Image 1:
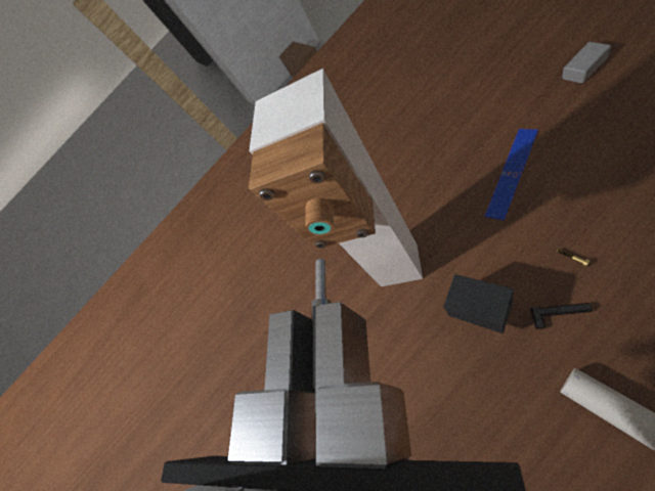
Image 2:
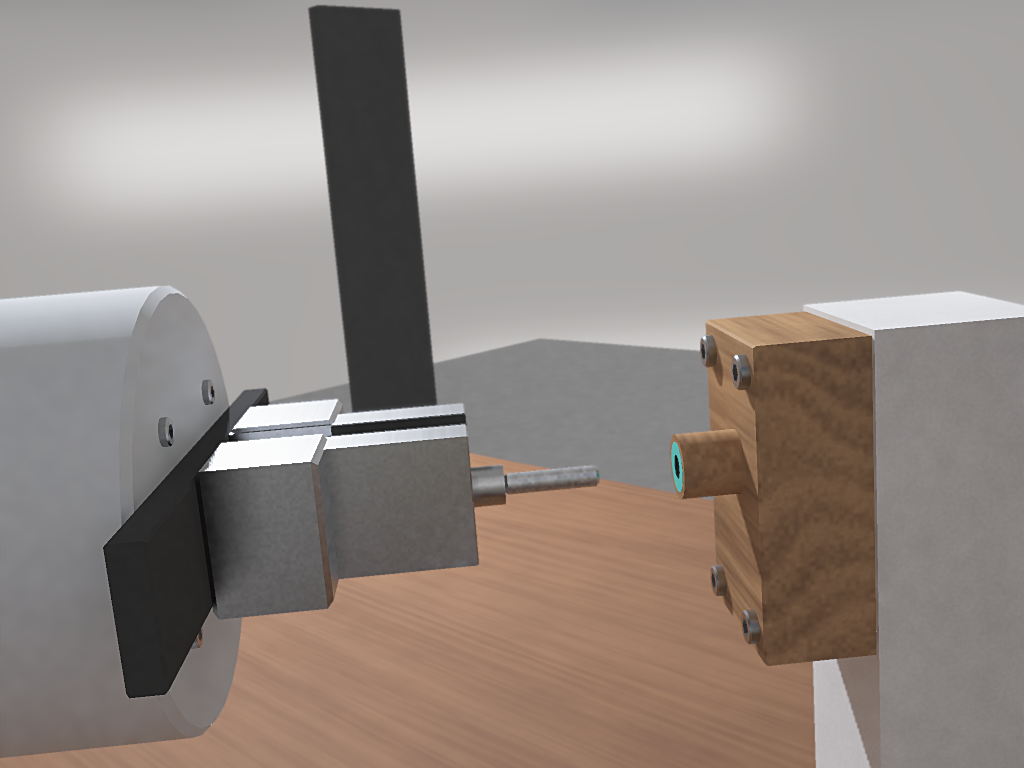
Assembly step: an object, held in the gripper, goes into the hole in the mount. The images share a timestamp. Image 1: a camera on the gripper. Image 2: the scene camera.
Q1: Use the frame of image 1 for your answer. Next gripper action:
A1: It's lined up and straight, so push it straight in.
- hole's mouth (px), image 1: (319, 228)
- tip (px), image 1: (320, 259)
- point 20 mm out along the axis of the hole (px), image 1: (320, 270)
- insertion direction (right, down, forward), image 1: [-0.02, -0.88, 0.48]
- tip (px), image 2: (598, 475)
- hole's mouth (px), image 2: (677, 466)
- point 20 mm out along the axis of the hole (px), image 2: (573, 476)
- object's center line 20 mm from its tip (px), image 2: (493, 485)
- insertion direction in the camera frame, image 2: [0.99, -0.09, 0.05]
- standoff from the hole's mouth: 15.2 mm
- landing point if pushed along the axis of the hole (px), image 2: (677, 467)
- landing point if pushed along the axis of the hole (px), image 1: (320, 228)
